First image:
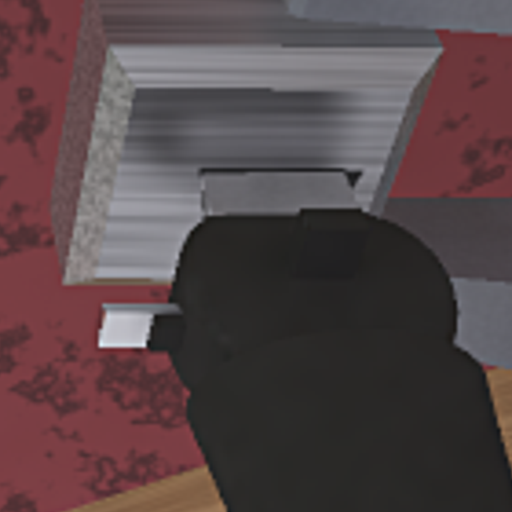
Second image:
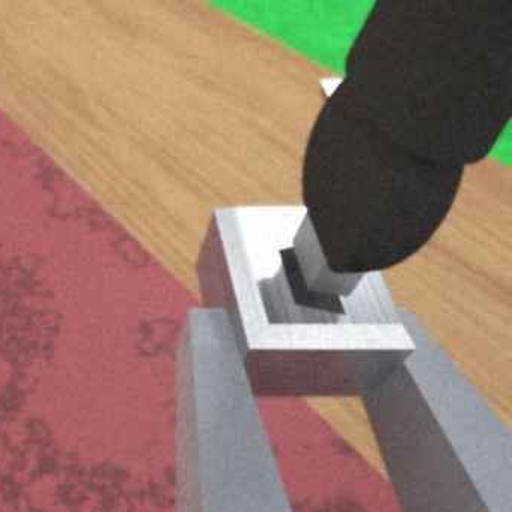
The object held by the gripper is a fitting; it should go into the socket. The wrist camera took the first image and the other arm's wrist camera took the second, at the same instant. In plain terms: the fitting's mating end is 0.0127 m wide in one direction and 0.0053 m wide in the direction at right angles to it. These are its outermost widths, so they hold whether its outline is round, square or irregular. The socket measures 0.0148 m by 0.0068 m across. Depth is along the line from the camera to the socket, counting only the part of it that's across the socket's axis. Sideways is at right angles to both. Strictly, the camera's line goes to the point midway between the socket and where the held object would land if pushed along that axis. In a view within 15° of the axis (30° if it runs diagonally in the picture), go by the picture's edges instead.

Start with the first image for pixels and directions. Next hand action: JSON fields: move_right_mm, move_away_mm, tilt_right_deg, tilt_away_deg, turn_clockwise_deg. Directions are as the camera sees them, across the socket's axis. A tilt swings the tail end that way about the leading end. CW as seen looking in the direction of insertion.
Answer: {"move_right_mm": 0.5, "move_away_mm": 1.6, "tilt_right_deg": 0, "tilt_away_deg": -2, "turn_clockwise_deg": 1}
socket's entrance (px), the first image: (271, 203)
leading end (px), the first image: (263, 197)
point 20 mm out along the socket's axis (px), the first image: (319, 338)
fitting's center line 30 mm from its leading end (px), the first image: (342, 421)
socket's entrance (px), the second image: (308, 275)
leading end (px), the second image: (316, 265)
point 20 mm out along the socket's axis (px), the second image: (375, 163)
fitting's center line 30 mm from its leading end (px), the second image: (428, 70)
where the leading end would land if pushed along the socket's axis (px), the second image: (314, 269)
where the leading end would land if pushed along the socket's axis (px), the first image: (261, 192)
